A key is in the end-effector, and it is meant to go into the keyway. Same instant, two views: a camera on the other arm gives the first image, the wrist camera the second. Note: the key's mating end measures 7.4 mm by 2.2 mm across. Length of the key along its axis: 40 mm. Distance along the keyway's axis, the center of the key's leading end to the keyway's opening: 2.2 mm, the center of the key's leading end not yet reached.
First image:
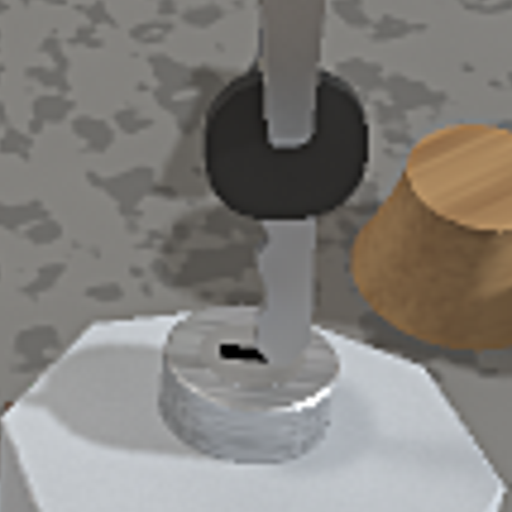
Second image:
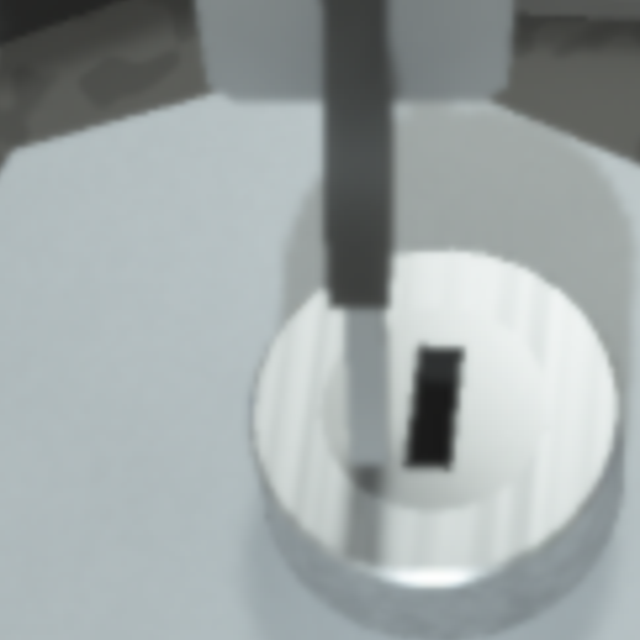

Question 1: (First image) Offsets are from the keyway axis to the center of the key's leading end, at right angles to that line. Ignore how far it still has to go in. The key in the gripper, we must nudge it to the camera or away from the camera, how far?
Away from the camera, 3 mm.
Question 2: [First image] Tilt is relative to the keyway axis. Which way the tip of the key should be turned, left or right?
It should be turned to the left.
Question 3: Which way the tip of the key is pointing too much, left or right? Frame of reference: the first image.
It points too much to the right.
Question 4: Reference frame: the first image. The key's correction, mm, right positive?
-3 mm
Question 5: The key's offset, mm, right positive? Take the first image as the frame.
3 mm
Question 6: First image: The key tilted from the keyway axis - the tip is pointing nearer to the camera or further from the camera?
nearer
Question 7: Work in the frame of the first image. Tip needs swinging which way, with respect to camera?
Away from the camera.
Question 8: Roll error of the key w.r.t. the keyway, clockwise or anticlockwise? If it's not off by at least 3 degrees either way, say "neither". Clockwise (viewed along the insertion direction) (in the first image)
anticlockwise
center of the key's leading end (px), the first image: (279, 360)
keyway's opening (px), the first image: (252, 354)
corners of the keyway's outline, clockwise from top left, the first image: (220, 343), (284, 351), (284, 365), (219, 357)
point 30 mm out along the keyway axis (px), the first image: (284, 153)
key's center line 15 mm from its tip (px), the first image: (282, 257)
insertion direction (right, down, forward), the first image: [-0.02, 0.80, 0.59]
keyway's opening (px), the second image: (434, 407)
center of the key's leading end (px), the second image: (370, 436)
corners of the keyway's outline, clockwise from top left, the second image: (417, 344), (465, 347), (452, 471), (402, 468)
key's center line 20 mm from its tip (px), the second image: (363, 234)
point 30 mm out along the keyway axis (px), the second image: (401, 144)
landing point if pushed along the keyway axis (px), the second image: (372, 453)
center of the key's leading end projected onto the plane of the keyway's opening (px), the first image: (277, 373)
